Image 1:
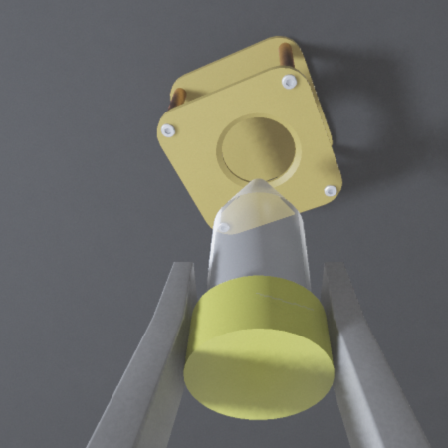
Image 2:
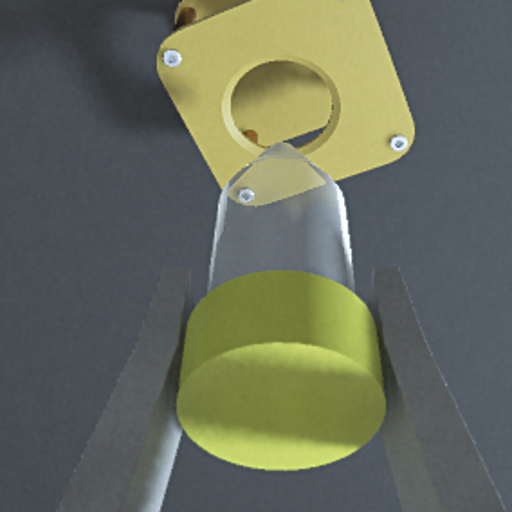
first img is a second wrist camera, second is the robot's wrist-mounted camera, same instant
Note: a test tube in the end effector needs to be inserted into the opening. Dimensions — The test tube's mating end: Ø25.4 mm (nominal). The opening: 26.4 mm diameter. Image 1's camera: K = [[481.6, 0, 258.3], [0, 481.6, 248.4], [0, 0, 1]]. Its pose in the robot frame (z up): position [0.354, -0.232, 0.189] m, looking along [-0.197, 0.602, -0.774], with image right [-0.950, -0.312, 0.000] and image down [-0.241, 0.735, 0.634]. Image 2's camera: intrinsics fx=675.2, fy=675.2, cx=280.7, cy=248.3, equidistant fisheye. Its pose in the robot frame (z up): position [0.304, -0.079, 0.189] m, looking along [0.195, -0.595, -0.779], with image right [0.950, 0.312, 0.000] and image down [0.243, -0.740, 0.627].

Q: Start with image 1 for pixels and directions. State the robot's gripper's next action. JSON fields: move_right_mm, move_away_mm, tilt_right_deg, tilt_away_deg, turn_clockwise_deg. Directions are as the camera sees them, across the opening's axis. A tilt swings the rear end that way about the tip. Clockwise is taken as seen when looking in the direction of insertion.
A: {"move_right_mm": 0.1, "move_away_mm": 0.1, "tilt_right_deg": 0, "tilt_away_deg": 0, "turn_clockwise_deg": 0}
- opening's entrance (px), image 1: [258, 153]
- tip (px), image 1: [258, 187]
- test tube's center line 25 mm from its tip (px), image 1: [258, 235]
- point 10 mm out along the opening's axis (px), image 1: [258, 168]
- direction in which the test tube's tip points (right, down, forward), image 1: [0.00, -0.63, 0.77]
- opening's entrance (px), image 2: [281, 109]
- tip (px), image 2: [281, 153]
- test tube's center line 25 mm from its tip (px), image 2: [281, 218]
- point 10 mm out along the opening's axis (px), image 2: [281, 128]
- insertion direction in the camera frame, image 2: [0.00, -0.63, 0.78]
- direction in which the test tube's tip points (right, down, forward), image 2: [0.00, -0.63, 0.78]
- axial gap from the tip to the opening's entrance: 22.3 mm
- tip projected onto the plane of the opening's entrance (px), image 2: [281, 109]
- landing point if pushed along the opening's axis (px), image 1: [258, 153]
